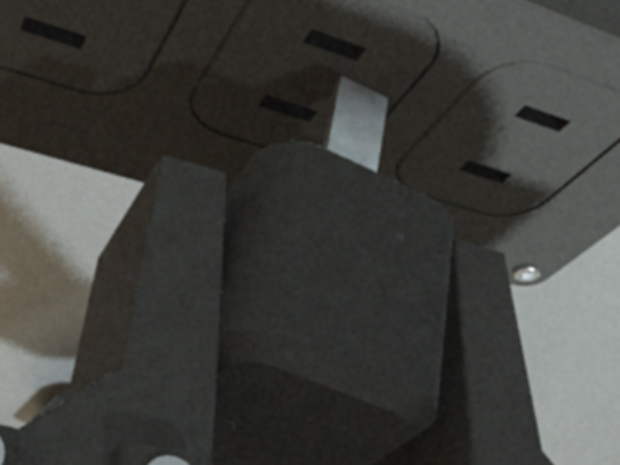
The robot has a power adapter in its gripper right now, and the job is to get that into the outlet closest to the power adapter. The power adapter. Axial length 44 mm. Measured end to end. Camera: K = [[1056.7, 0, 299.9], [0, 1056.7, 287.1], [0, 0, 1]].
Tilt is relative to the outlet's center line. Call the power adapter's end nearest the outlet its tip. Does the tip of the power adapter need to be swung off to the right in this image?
No.
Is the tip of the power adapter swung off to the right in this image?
Yes.
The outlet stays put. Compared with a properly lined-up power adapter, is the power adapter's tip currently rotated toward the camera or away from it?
The tip is rotated 5° away from the camera.
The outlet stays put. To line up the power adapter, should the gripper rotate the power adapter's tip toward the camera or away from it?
Rotate the tip 5° toward the camera.
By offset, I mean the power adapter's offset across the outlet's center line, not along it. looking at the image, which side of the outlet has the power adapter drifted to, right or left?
right
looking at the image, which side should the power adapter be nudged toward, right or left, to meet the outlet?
left
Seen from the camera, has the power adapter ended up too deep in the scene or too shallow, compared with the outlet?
Too deep
